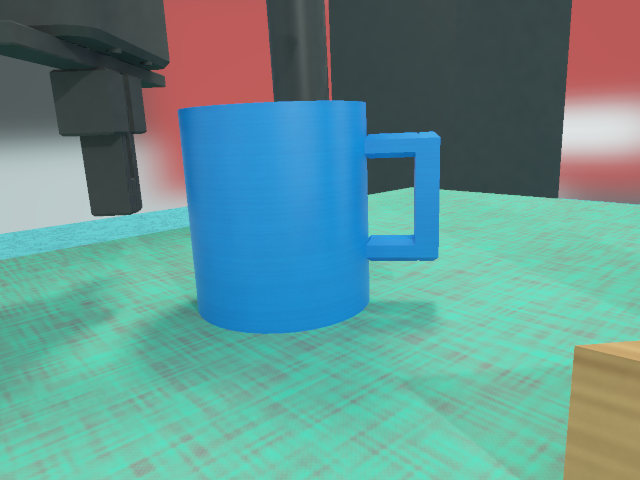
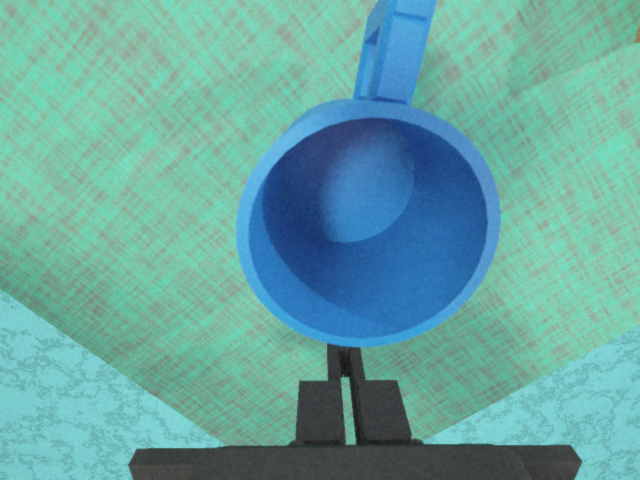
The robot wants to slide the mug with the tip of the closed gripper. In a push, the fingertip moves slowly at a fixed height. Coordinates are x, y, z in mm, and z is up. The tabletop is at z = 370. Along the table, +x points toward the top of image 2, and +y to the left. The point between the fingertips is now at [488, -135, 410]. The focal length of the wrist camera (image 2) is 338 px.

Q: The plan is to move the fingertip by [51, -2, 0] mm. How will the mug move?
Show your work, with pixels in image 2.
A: The push goes from [341, 341] to [349, 241].
In image 2, it goes mostly up.
The center of mass is at [355, 182]. Projected to the push's height, it's at [356, 186].
The push's line passes through the center of mass.
Pushing up, through the center of mass, slides it with almost no turn.
Answer: It slides along with almost no turn.

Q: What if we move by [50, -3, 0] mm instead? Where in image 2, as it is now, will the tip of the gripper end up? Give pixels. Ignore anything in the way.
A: [351, 242]

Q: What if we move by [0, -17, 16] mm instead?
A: [385, 367]

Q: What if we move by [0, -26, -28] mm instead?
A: [385, 307]
